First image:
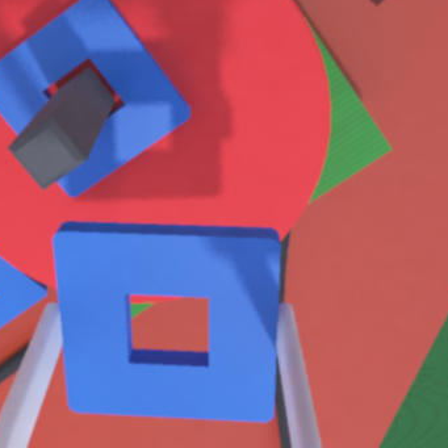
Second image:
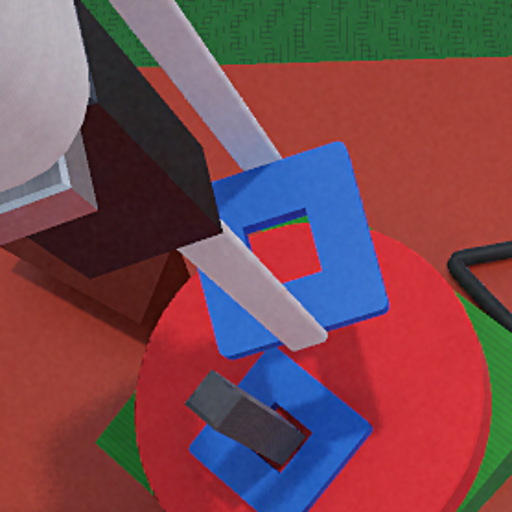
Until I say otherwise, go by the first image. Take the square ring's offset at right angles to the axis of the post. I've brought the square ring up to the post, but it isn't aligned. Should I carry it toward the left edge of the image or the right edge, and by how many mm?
The left edge, 30.6 mm

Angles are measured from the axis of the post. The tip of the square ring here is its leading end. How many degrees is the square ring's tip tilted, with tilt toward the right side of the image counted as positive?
3.9°

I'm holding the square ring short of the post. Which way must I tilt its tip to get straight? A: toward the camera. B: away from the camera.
B

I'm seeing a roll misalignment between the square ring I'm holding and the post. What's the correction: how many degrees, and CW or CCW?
35.3° CCW

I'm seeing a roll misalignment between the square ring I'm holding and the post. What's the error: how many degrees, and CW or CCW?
35.3° CW

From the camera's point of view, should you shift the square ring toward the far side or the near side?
The near side
